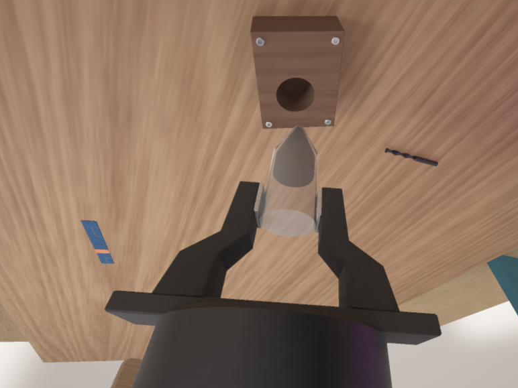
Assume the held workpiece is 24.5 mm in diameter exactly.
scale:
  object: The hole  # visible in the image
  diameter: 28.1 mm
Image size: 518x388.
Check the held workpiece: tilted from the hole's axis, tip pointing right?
yes

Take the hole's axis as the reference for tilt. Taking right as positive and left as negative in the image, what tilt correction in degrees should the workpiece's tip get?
-9°

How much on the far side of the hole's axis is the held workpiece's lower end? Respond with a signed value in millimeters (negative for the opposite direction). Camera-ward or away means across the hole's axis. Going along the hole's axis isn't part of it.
-5

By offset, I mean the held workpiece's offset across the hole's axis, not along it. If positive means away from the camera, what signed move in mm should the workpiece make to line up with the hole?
+5 mm

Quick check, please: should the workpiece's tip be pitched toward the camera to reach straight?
No

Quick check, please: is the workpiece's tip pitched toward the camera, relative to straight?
Yes

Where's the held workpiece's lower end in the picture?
(299, 129)

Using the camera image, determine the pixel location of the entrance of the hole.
(295, 95)

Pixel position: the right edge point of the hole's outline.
(314, 93)

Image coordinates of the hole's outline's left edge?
(276, 97)

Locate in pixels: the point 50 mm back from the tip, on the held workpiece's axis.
(290, 200)

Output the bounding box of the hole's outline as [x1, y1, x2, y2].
[276, 77, 314, 111]

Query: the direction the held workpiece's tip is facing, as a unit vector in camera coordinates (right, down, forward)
[0.05, -0.74, 0.67]

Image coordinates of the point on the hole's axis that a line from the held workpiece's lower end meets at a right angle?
(300, 135)

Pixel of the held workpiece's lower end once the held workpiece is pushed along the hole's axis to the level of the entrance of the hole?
(294, 90)
